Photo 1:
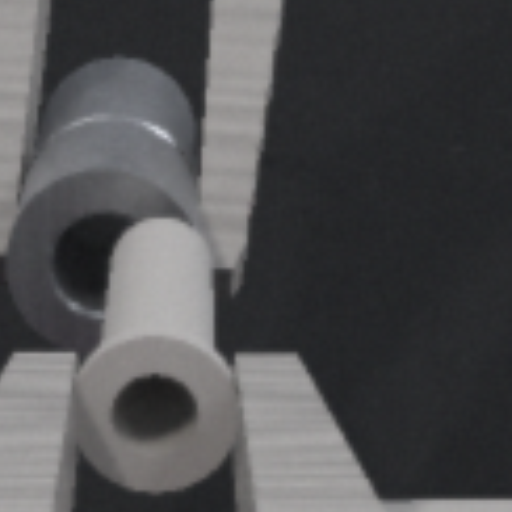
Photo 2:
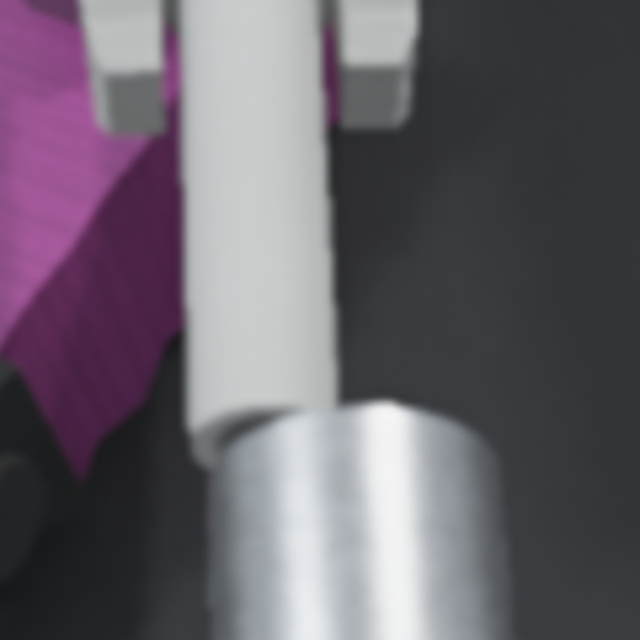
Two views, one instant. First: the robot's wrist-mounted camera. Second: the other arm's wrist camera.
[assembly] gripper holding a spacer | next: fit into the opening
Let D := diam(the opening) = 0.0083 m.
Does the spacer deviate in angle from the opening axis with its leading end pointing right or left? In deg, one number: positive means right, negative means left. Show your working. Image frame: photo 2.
Leading end at [264, 443]
30 mm back along its center line: [249, 9]
If it were straight, that would be at [245, 4]
The difference has a component of 3.6 px right
At about 16.75 px/mm, that's 3.6 / 16.75 = 0.2 mm
Its tail end leans asin(0.2 / 30) = 0° that way
Answer: 0

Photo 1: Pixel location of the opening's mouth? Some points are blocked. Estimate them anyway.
[103, 264]

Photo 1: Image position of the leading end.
[161, 266]

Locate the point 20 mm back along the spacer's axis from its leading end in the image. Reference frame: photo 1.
[157, 349]

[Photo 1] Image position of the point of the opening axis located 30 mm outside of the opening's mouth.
[88, 388]

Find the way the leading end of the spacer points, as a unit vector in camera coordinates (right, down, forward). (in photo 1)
[0.03, -0.33, 0.94]

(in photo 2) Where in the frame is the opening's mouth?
[353, 482]

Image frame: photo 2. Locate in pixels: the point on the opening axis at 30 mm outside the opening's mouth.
[327, 39]

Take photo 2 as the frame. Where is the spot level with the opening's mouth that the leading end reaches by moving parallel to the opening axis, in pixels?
[266, 480]

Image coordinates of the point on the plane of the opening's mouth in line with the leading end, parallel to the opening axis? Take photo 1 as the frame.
[161, 258]

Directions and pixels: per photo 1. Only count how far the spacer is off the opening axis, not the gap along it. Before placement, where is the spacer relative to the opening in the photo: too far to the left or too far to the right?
It's too far to the right.
